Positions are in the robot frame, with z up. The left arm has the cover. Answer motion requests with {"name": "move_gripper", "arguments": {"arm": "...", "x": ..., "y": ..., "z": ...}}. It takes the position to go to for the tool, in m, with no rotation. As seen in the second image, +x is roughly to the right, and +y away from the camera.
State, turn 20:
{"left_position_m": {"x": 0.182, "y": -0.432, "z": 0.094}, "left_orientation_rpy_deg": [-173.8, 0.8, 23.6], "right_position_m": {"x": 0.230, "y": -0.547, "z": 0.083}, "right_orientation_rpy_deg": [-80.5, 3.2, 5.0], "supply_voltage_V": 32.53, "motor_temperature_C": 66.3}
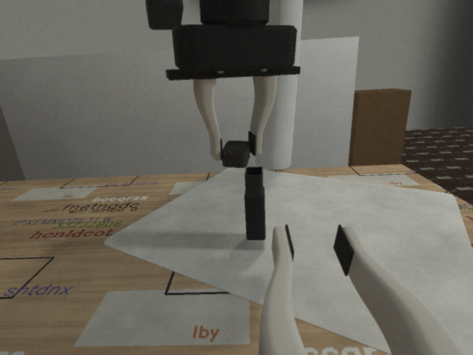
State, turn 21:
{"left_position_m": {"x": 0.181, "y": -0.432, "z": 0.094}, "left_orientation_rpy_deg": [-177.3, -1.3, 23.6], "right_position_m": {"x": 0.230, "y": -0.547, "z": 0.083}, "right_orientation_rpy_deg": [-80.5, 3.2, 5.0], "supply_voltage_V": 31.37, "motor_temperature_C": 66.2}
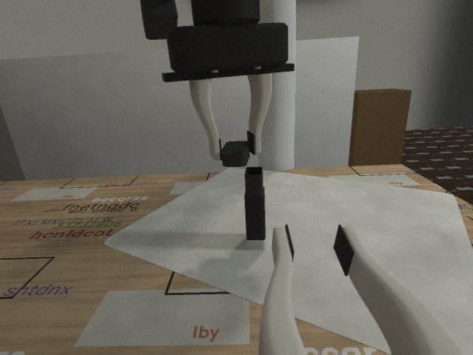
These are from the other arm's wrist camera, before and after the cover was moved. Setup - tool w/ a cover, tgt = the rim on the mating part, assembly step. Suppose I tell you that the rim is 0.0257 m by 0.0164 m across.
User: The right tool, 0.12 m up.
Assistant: {"name": "move_gripper", "arguments": {"arm": "right", "x": 0.230, "y": -0.547, "z": 0.203}}

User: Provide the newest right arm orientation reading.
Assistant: [-80.5, 3.2, 5.0]
